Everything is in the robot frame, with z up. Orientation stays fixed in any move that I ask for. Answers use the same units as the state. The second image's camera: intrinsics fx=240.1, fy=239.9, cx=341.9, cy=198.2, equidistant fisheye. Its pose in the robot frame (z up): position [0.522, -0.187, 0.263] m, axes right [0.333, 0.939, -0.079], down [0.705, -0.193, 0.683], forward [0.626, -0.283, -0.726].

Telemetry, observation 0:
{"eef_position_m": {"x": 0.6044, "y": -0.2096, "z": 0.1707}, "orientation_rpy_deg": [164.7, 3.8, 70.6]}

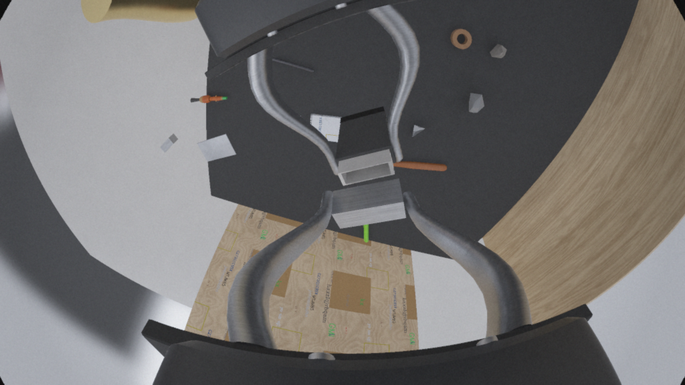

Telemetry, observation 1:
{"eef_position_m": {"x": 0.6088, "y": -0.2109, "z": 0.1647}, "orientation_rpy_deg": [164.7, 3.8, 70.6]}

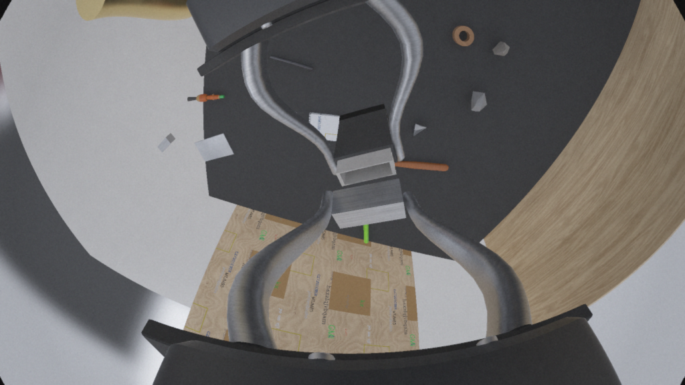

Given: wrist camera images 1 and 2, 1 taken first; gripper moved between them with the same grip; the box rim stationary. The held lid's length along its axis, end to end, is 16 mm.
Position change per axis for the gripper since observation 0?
{"x": 0.0044, "y": -0.0013, "z": -0.0060}
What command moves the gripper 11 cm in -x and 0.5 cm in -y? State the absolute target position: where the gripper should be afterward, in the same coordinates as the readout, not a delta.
{"x": 0.4988, "y": -0.2159, "z": 0.1647}
